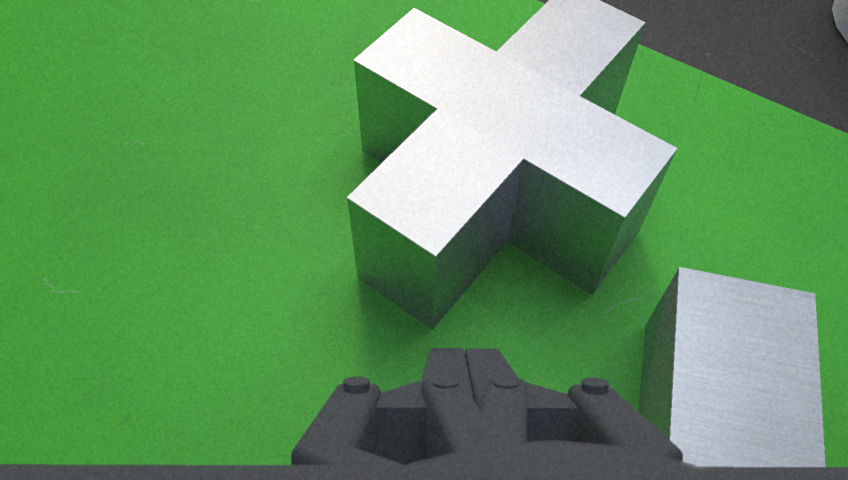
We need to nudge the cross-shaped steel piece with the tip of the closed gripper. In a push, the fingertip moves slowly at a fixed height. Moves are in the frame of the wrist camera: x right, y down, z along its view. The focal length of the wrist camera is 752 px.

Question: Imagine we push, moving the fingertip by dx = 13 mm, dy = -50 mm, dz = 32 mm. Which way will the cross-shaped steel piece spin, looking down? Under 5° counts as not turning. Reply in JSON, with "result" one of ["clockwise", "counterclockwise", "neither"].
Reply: {"result": "neither"}
